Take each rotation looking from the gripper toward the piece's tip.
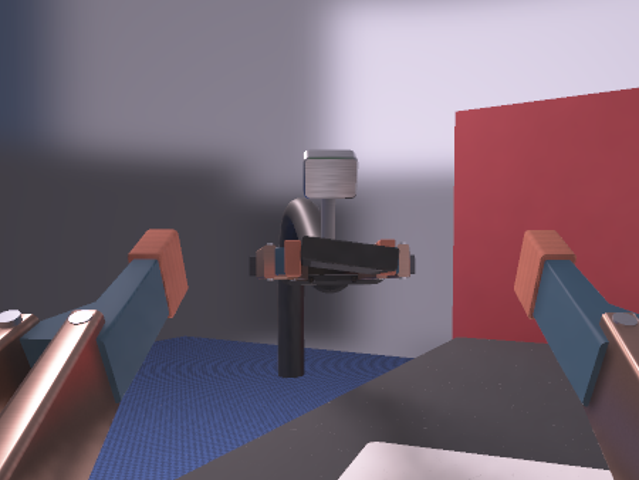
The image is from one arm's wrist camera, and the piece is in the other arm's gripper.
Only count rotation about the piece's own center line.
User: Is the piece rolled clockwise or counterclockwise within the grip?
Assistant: Counterclockwise
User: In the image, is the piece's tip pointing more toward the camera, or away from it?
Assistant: Toward
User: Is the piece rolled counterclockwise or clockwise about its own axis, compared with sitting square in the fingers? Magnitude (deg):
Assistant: Counterclockwise, 8°
